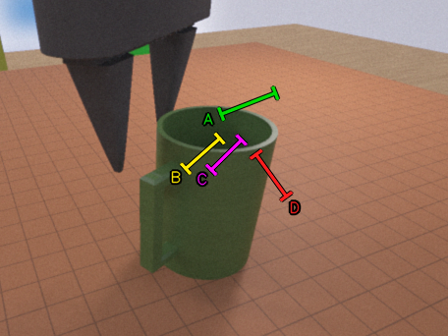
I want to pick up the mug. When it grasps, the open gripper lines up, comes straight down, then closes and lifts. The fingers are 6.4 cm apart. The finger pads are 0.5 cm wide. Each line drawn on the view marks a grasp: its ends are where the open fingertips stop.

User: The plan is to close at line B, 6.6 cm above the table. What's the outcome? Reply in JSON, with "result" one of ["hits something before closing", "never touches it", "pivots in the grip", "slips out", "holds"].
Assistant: {"result": "holds"}
